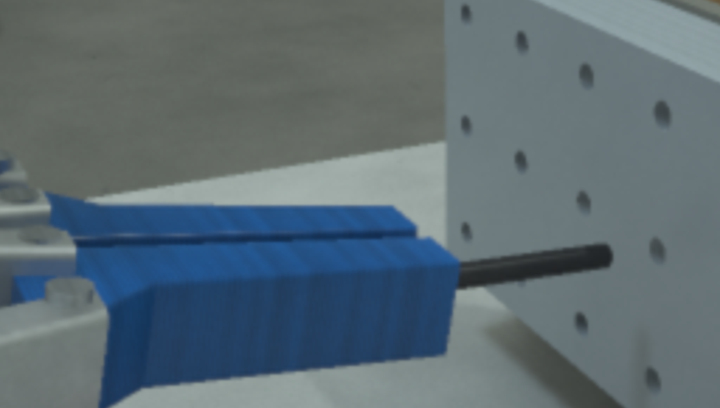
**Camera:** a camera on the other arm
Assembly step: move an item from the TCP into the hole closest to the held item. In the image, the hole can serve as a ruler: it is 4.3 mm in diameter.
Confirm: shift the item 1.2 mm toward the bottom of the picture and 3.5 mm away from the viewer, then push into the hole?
No. That move goes the wrong way. Tilt the item's rear end 4° toward the bottom of the picture and 2° away from the viewer, pivoting on its leading end. Move the item 1.2 mm toward the bottom of the picture and 3.5 mm toward the viewer. Then push it straight in.
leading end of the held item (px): (607, 255)
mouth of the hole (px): (657, 251)
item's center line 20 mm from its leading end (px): (483, 272)
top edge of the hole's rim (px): (654, 237)
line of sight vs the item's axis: 59°
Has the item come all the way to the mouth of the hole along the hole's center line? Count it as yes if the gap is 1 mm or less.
no
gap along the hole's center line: 6.2 mm
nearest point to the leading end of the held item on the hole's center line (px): (621, 260)
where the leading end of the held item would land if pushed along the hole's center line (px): (643, 246)
